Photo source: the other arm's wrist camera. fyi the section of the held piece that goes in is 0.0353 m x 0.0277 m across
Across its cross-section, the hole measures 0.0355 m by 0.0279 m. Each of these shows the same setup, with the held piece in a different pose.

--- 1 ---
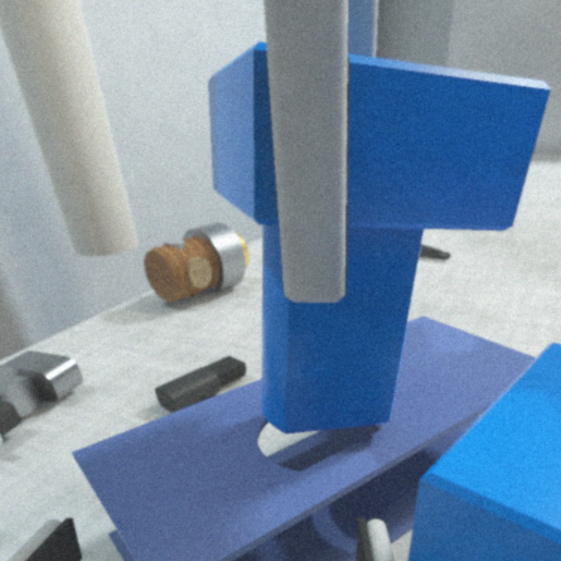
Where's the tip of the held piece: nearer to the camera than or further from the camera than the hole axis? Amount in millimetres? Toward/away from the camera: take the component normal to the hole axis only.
further, 1.6 mm
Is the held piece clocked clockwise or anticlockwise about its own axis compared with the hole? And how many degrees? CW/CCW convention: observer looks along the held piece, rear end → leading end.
clockwise, 21°
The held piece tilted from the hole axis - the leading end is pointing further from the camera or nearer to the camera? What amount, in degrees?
nearer, 4°
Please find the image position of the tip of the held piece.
[325, 412]
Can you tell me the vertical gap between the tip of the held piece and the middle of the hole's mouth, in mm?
5.6 mm

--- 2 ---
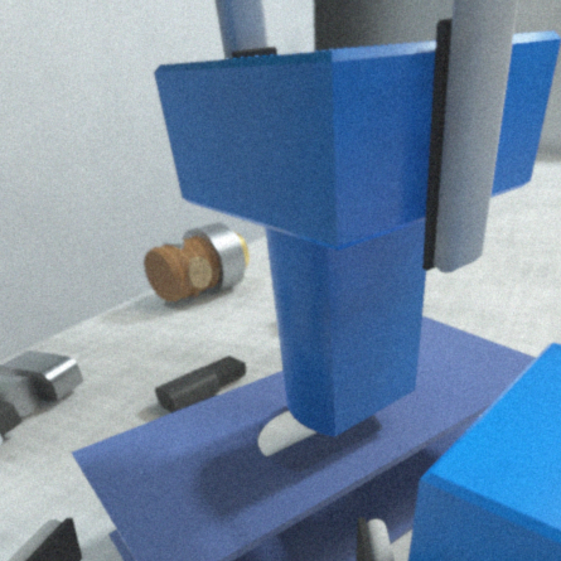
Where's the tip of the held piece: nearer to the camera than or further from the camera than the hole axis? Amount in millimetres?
further, 2.8 mm
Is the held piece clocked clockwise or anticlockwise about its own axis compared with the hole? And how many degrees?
anticlockwise, 1°
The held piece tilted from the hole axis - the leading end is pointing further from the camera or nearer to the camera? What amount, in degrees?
further, 3°
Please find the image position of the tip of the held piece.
[351, 399]
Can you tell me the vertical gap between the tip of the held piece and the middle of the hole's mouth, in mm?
8.9 mm

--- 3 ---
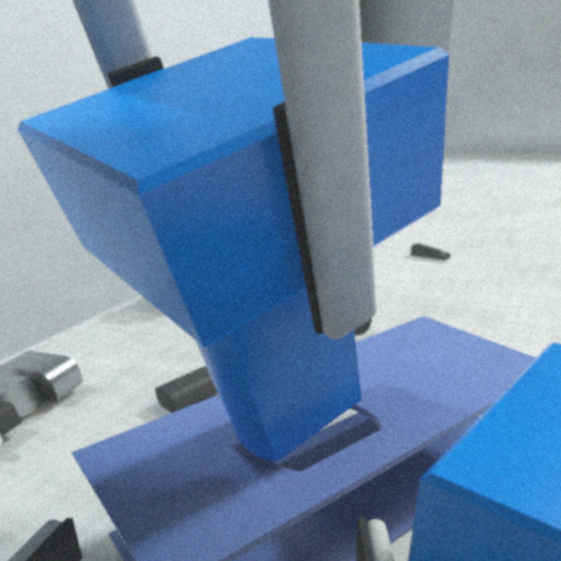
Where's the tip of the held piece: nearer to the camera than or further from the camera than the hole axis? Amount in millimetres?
0.0 mm
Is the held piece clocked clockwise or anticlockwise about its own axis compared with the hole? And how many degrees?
0°
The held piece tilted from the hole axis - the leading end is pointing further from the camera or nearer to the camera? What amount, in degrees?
further, 12°
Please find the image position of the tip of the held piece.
[298, 413]
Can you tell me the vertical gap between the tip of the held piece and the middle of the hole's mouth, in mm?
6.6 mm

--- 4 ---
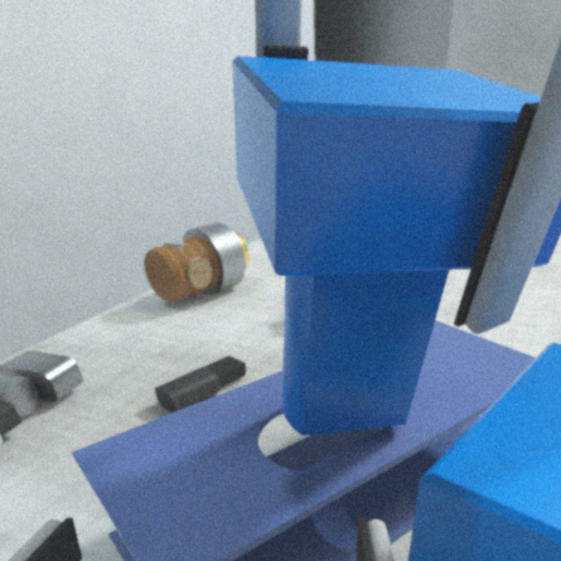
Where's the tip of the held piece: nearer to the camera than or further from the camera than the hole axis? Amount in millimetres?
further, 4.1 mm
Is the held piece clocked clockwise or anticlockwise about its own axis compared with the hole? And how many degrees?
clockwise, 25°
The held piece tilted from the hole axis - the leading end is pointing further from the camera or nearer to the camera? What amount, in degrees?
further, 7°
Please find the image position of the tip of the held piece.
[344, 408]
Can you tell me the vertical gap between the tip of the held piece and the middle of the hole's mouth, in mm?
5.0 mm

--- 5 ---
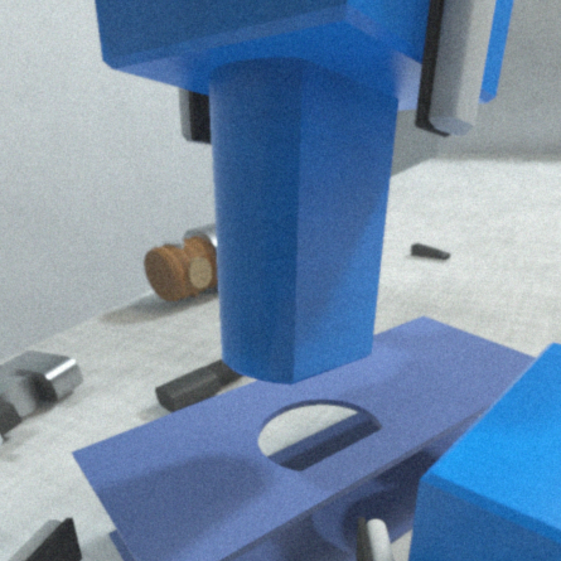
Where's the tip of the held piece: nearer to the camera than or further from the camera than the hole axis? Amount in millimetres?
nearer, 9.8 mm
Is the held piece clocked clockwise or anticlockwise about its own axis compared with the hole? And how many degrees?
anticlockwise, 14°
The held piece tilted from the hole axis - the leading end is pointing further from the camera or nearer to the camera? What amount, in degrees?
nearer, 10°
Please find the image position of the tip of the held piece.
[300, 361]
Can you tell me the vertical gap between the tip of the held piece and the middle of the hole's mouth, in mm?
27.2 mm

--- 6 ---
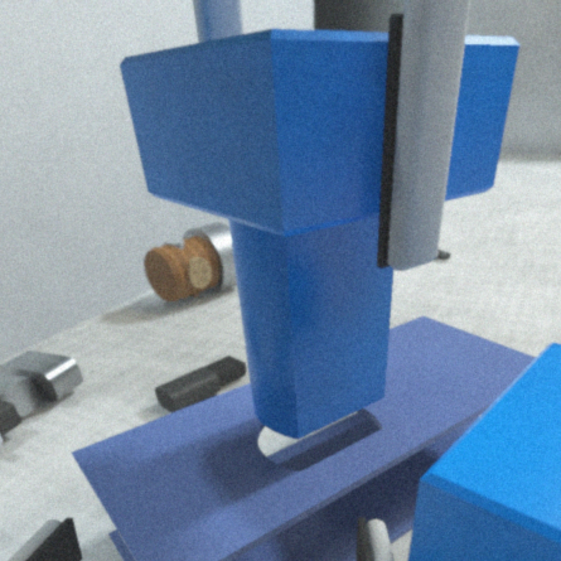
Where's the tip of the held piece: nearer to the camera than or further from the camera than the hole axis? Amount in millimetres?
0.0 mm
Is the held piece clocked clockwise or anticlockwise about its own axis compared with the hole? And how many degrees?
0°
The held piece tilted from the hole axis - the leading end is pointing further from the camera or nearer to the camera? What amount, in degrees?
0°
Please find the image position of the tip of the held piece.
[319, 404]
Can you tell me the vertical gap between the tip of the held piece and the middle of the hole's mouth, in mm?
9.2 mm

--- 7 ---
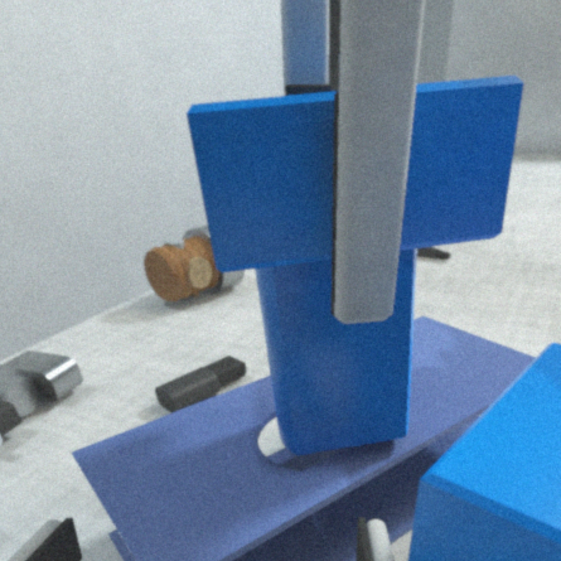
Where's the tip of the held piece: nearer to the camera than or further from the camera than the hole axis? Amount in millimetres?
nearer, 1.6 mm
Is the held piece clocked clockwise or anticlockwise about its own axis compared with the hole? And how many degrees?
clockwise, 28°
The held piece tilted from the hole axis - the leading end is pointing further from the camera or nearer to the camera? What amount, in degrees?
nearer, 3°
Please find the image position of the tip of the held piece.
[343, 429]
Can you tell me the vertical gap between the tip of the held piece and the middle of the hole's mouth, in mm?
2.2 mm
